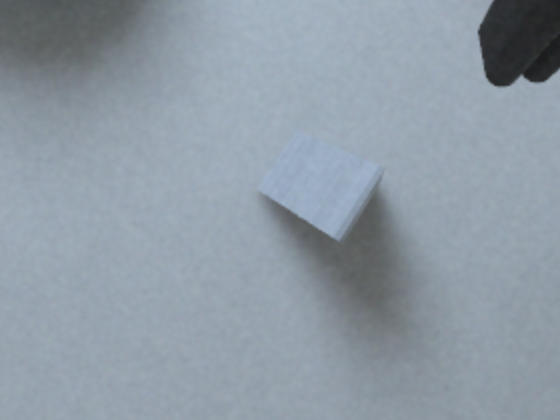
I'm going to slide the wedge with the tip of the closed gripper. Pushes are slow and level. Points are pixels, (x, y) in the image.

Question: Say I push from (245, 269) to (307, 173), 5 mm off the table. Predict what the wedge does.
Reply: It slides, and turns clockwise by about 55° (seen from above).
